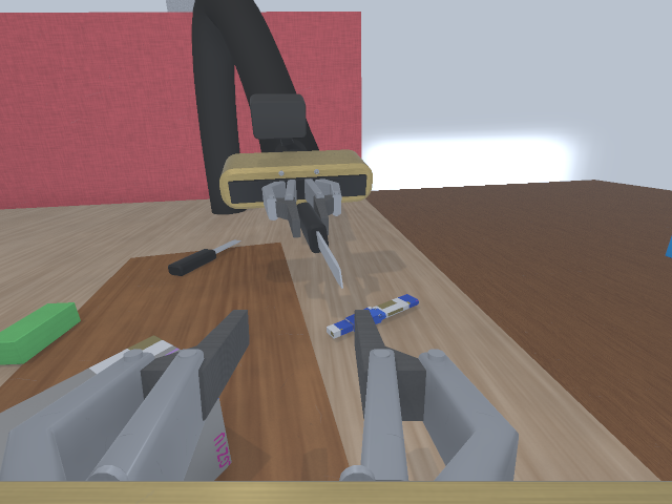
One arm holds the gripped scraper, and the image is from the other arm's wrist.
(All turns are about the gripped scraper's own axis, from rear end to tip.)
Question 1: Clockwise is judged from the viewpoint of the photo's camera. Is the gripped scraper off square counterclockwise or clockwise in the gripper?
Counterclockwise

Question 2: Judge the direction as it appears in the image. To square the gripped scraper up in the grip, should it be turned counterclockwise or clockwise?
Clockwise
